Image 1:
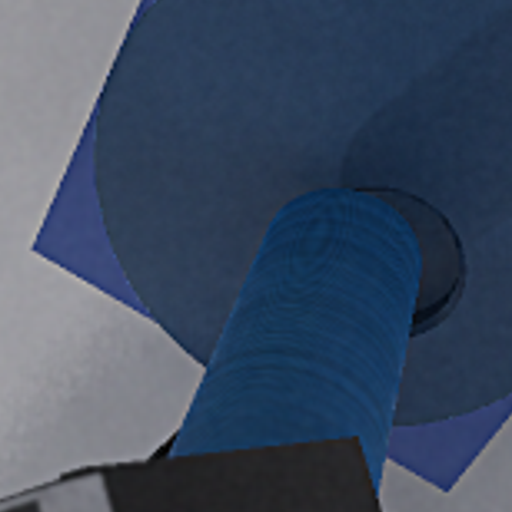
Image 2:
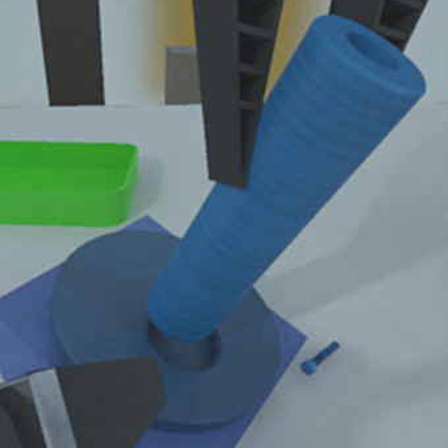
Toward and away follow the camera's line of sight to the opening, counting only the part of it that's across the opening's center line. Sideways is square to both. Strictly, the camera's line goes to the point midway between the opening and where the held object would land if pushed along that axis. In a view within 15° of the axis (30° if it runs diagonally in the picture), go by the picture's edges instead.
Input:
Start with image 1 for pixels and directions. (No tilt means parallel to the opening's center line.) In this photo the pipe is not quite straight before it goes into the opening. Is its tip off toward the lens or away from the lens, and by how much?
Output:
Toward the lens, 4°
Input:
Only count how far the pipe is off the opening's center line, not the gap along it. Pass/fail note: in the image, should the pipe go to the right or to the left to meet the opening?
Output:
To the right
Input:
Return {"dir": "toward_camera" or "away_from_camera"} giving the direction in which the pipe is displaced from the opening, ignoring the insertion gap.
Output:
{"dir": "toward_camera"}
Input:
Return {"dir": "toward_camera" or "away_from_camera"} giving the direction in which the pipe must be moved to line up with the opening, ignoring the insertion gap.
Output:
{"dir": "away_from_camera"}
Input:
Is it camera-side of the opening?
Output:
Yes.
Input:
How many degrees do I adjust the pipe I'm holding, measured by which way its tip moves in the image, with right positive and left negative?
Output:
5°
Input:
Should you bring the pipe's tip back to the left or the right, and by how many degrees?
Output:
The right, 5°
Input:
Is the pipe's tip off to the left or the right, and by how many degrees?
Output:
The left, 5°
